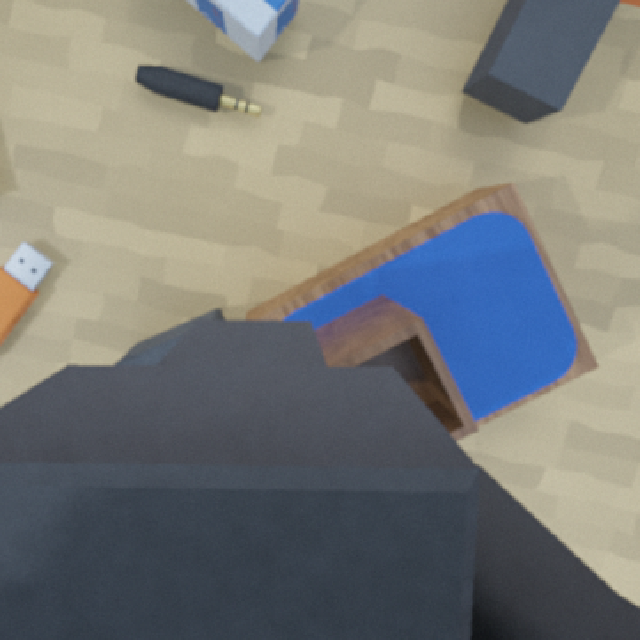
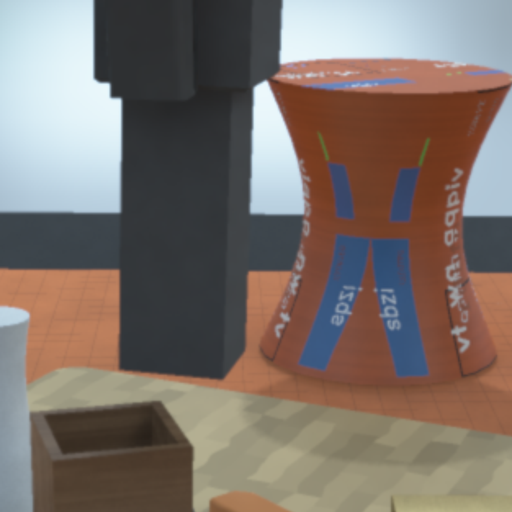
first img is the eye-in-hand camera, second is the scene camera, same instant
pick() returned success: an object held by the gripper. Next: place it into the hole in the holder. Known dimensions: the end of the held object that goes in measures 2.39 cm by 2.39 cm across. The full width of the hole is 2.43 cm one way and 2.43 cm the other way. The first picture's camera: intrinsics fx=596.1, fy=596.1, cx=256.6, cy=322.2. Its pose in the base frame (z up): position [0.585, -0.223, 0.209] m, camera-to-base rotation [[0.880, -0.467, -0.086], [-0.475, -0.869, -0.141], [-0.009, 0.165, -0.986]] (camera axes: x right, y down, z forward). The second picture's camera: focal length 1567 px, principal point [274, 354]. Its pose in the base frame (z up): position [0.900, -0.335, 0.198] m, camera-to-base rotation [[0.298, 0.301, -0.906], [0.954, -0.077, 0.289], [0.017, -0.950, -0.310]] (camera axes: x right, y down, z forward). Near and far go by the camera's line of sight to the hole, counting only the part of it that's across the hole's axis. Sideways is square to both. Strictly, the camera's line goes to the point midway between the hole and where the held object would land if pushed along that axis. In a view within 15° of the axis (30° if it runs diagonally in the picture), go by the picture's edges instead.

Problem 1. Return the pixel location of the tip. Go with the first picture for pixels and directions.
[254, 375]
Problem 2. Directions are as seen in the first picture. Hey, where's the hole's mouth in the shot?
[392, 405]
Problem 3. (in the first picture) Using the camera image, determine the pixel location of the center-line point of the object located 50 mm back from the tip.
[238, 465]
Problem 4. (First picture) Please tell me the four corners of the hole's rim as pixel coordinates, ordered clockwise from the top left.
[320, 384], [417, 333], [464, 426], [368, 473]
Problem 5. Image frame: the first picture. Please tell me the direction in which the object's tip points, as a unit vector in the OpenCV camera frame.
[0.03, -0.15, 0.99]
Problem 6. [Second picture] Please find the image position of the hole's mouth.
[109, 428]
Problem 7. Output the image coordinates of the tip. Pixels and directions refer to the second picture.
[183, 360]
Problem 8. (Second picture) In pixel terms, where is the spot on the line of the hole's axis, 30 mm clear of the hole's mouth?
[107, 293]
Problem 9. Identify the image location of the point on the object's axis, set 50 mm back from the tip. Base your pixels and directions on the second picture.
[188, 143]
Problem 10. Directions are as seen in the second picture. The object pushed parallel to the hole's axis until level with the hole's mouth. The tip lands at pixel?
[183, 384]
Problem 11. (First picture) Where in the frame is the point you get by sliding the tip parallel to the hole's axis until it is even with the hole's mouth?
[254, 368]
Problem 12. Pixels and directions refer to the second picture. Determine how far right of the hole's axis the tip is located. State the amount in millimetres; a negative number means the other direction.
+16.5
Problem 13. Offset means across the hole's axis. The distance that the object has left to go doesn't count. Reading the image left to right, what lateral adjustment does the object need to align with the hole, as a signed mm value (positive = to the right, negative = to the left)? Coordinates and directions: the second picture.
-16.5 mm
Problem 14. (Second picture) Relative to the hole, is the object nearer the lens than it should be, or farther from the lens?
Farther
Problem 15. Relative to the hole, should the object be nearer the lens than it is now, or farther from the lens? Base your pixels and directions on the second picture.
Nearer
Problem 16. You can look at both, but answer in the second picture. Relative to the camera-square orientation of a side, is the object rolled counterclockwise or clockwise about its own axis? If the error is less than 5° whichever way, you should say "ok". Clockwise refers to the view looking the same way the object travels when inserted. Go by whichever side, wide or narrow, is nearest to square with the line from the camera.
clockwise
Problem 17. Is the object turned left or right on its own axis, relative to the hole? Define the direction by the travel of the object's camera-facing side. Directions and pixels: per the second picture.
left
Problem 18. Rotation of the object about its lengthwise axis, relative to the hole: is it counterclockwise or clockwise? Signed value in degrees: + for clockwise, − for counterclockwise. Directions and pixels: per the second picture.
+28
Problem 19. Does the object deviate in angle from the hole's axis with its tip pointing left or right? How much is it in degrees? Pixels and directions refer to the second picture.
left, 1°
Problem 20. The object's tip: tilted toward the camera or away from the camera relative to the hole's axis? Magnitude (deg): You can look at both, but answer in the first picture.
away, 1°
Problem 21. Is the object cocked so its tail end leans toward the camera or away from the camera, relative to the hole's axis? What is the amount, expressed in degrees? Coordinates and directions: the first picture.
toward, 1°
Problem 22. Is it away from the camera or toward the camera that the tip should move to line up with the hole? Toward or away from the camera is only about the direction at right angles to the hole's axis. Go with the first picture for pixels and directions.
away
